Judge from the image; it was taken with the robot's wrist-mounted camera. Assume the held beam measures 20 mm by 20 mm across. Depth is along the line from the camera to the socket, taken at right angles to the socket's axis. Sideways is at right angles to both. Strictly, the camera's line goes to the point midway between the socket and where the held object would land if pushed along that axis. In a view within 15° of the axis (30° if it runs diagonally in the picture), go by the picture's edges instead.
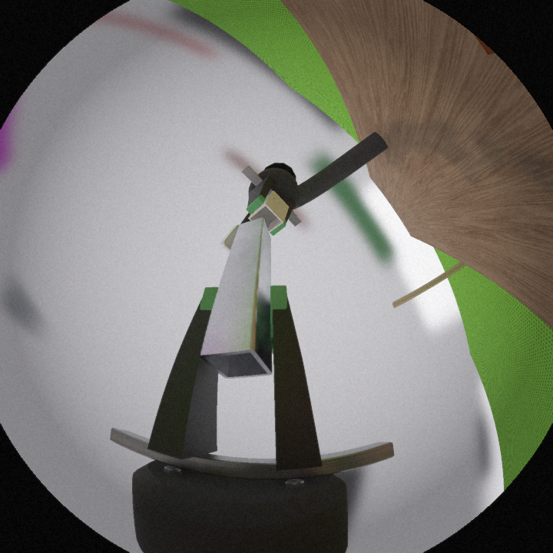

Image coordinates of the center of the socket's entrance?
[265, 220]
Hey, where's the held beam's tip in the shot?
[255, 232]
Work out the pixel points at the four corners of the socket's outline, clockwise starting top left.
[249, 218], [265, 205], [281, 222], [265, 233]
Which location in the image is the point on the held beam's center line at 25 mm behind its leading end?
[252, 247]
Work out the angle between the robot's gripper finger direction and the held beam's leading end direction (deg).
7.9
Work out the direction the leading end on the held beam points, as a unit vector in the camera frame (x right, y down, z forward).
[-0.03, -0.61, 0.79]
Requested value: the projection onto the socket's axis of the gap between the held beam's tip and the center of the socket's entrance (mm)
30
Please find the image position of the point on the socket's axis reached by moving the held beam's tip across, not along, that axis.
[256, 238]
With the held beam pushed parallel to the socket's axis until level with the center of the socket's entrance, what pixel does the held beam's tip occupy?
[264, 214]
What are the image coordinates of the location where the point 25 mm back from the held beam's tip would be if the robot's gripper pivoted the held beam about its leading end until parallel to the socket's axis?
[245, 252]
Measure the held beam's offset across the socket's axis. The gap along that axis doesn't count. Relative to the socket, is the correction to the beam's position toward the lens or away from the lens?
Away from the lens
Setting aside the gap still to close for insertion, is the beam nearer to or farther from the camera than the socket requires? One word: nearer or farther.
nearer
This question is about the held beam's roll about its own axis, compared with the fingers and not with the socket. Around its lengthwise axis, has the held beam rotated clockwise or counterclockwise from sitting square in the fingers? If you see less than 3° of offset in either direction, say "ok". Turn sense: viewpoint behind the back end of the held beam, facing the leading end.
Counterclockwise
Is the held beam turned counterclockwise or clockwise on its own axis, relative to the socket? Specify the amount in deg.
26.1° clockwise
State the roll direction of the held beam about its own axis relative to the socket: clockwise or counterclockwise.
Clockwise
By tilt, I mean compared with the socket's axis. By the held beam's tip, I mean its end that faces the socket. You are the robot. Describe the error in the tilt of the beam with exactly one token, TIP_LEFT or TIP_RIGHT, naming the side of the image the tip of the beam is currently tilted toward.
TIP_LEFT
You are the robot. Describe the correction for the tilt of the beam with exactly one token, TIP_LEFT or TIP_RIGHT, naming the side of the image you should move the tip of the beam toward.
TIP_RIGHT
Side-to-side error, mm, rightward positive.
-3 mm
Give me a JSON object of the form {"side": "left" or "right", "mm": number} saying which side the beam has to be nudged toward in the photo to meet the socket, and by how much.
{"side": "right", "mm": 3}
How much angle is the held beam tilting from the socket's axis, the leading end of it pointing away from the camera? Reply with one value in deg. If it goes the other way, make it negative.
13.6
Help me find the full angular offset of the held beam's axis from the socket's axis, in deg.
15.5
